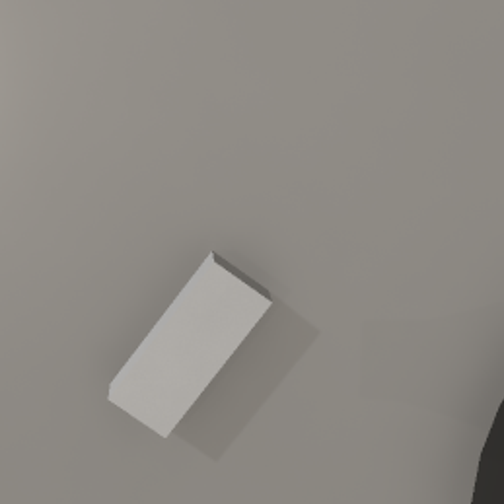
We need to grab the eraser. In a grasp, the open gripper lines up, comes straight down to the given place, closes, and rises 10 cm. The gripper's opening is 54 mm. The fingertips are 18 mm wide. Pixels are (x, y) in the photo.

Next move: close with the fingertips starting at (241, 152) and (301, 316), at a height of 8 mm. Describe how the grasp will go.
A finger catches its edge, and pushes it aside.
